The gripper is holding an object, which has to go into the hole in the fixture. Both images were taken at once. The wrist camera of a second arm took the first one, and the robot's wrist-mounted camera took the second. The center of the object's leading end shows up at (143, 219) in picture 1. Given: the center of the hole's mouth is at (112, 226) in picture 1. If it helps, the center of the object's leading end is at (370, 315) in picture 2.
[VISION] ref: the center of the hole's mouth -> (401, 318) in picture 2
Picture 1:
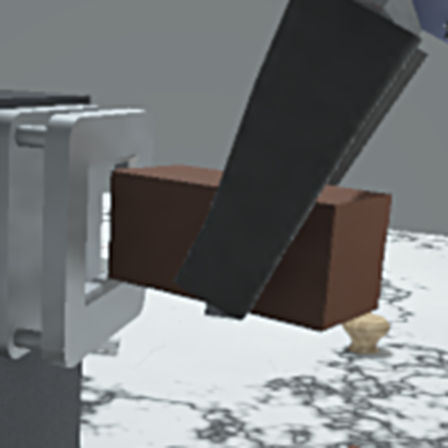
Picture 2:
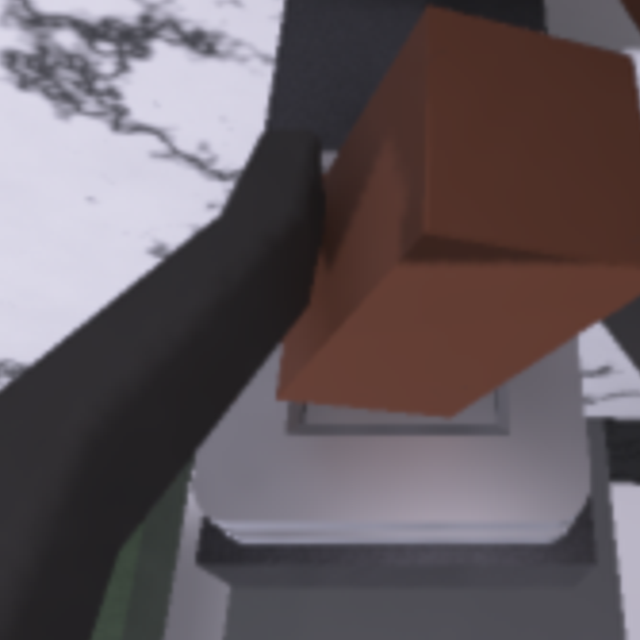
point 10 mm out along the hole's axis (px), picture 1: (148, 230)
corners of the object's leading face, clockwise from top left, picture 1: (110, 171), (177, 165), (172, 262), (106, 276)
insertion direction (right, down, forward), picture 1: [-0.96, -0.12, 0.26]
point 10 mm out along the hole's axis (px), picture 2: (399, 297)
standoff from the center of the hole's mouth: 6.8 mm
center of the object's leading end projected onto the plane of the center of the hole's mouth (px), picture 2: (373, 330)
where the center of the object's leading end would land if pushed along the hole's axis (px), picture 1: (119, 216)
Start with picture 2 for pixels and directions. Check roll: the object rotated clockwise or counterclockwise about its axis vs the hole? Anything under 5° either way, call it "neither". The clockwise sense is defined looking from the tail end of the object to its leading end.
neither
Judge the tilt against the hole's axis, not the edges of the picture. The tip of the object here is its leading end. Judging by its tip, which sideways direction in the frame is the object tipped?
Left
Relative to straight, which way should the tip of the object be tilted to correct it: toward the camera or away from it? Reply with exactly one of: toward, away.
toward
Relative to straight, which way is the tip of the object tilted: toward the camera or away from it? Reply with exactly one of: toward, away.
away
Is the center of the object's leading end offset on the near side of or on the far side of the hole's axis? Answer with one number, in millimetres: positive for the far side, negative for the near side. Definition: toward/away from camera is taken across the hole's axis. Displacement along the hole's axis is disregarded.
-0.9
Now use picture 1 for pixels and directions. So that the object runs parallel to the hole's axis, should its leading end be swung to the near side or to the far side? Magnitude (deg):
21° to the near side
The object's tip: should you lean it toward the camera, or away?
toward
